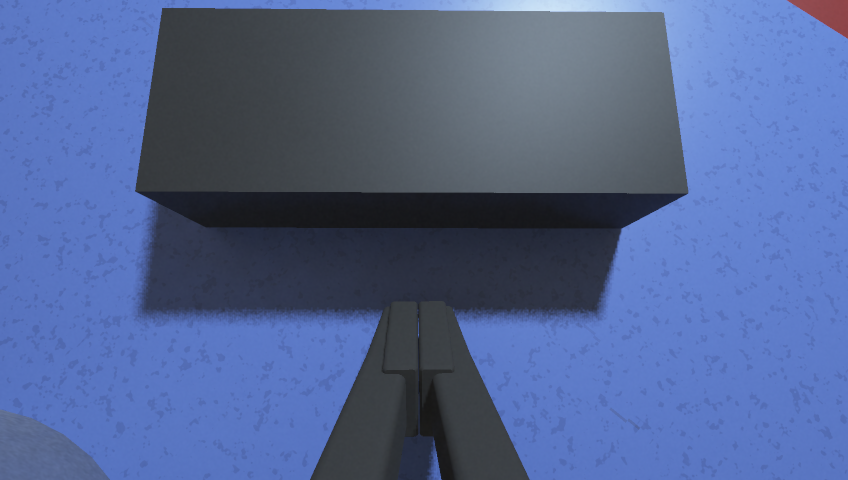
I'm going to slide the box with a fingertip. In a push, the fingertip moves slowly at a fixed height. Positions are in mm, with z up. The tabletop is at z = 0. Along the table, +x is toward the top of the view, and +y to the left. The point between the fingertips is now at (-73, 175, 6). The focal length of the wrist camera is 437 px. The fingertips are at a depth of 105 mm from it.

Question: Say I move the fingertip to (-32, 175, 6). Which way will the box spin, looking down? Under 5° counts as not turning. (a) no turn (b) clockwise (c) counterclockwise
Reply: a

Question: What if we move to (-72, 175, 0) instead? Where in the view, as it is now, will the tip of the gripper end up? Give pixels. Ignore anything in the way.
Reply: (418, 326)

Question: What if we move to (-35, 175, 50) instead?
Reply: (418, 80)
